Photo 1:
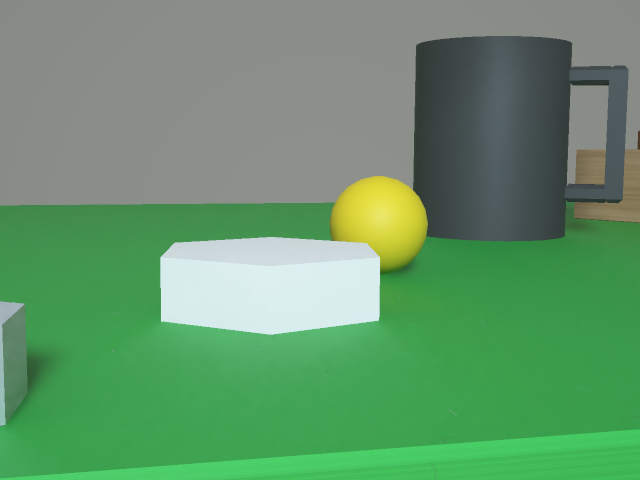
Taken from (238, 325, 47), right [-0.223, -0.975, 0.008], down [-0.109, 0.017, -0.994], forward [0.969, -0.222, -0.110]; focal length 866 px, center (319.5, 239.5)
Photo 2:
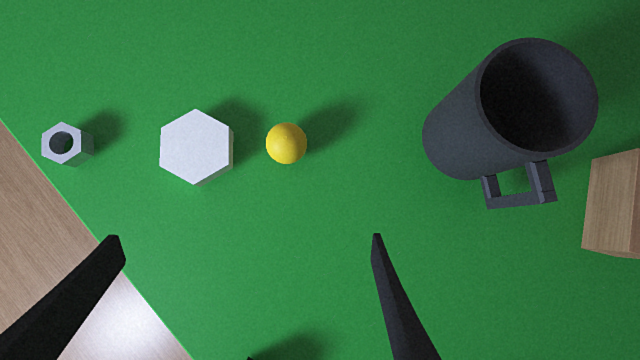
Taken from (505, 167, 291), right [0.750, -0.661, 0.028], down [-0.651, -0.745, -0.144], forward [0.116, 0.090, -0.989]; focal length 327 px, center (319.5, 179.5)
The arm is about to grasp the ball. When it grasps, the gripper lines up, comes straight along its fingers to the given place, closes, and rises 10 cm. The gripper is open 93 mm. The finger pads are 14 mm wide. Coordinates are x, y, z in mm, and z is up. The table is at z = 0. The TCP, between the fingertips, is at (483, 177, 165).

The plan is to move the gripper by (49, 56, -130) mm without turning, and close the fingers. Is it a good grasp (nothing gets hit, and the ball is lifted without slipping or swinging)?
No

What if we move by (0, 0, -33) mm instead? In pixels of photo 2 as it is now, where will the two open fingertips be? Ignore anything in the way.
(162, 243) and (358, 242)

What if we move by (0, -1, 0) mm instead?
(123, 249) and (372, 247)
